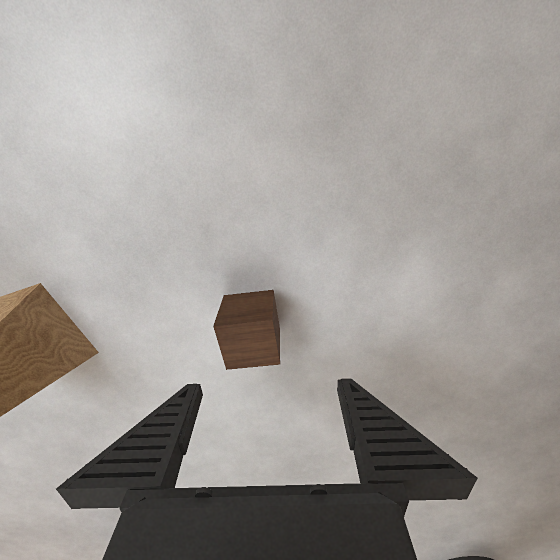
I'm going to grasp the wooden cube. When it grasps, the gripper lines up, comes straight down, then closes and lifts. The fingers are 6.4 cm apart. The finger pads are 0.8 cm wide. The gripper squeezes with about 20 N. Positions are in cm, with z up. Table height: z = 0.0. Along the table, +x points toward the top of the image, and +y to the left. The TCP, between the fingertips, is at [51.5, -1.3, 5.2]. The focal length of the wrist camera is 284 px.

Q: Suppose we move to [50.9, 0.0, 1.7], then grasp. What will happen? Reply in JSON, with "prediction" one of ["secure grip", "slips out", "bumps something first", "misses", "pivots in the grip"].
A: {"prediction": "secure grip"}

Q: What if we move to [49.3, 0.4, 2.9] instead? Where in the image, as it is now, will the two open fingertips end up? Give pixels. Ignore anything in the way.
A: [186, 383] and [296, 380]

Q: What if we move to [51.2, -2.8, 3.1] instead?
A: [240, 361] and [359, 357]

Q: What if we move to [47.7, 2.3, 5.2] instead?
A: [145, 438] and [264, 435]

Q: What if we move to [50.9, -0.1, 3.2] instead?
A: [191, 368] and [308, 364]
